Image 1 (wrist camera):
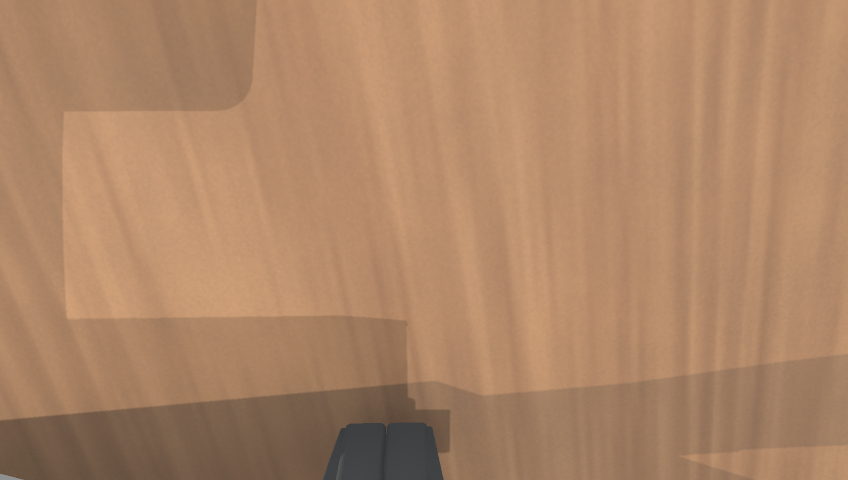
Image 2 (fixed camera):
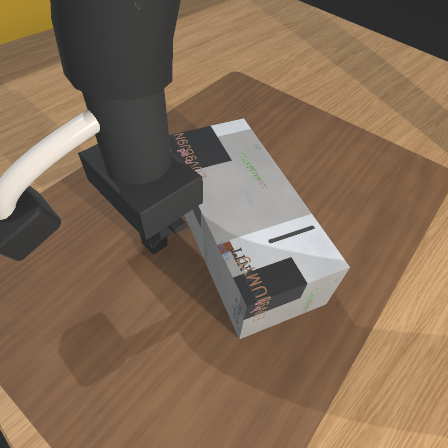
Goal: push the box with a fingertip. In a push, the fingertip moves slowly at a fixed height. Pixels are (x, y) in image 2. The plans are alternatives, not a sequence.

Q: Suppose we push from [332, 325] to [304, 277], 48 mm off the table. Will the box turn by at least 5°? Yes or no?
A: No

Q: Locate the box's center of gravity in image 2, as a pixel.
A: [241, 216]

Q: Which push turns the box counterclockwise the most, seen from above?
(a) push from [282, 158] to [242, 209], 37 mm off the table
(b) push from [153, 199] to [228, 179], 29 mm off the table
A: (a)
